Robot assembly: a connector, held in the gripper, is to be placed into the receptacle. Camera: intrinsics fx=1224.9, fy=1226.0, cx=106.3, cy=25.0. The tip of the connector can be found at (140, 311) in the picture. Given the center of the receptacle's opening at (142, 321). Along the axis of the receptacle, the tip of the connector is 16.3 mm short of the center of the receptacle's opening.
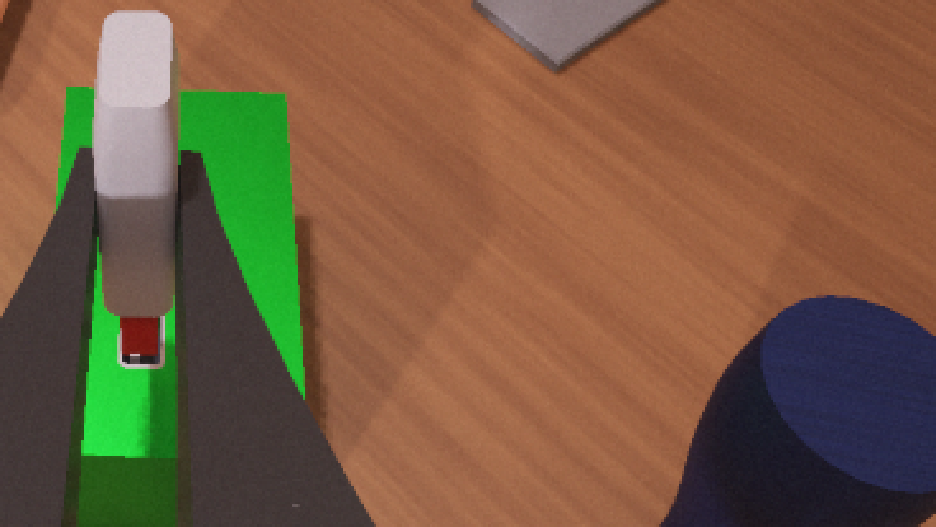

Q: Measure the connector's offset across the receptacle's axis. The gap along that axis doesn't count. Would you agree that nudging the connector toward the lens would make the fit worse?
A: Yes
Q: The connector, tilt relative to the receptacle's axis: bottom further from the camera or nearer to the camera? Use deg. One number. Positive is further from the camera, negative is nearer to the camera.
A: 1
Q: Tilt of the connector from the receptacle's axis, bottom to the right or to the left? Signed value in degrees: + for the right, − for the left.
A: 1
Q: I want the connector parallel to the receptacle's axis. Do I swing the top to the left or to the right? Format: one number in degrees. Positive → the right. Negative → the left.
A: 1
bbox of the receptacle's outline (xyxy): [121, 280, 162, 365]
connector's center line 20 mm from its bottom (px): (139, 226)
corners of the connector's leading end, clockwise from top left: (124, 268), (159, 269), (157, 356), (121, 355)
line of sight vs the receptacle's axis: 28°
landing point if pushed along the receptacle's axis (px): (139, 371)
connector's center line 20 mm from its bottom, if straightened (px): (142, 223)
